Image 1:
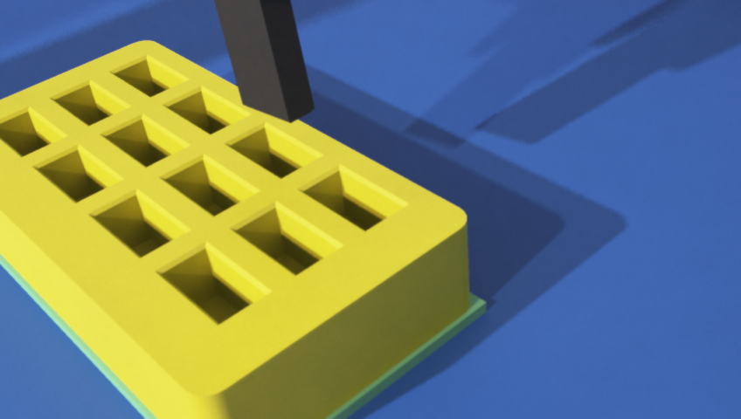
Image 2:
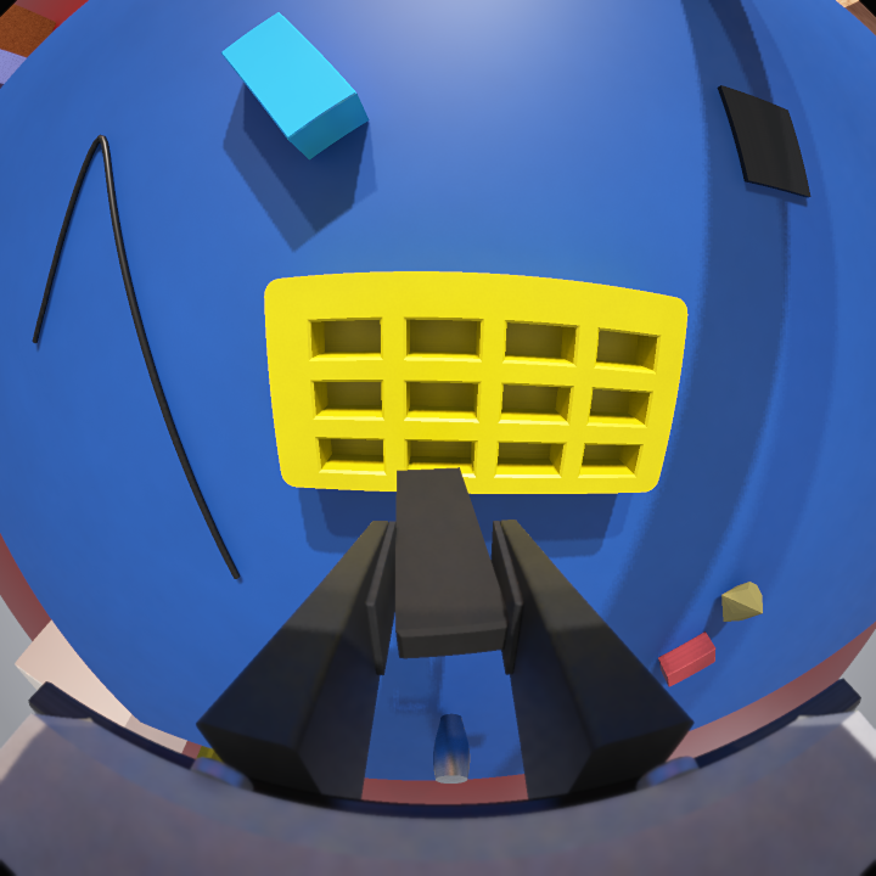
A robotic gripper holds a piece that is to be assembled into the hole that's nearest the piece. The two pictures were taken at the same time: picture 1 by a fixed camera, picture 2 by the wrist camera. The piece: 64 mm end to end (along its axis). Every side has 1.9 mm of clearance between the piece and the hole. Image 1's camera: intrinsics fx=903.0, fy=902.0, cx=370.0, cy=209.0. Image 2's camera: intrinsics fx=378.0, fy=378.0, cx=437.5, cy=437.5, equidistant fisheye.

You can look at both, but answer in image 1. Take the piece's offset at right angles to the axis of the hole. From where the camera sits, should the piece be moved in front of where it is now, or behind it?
behind
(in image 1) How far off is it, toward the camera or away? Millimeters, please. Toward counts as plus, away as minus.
+2.1 mm
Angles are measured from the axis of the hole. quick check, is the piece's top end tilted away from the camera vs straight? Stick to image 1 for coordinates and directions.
yes
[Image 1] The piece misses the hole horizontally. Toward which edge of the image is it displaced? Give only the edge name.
right
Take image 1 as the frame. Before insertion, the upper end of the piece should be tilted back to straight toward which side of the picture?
Right
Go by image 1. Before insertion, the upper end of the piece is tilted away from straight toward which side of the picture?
Left
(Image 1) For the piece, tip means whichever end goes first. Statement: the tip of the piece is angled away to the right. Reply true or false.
true
